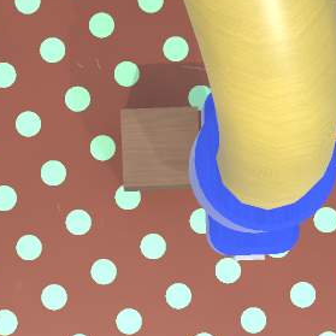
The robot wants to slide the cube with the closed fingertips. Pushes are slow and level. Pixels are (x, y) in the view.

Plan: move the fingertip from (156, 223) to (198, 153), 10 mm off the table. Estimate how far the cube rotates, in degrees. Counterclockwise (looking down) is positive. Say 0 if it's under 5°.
44
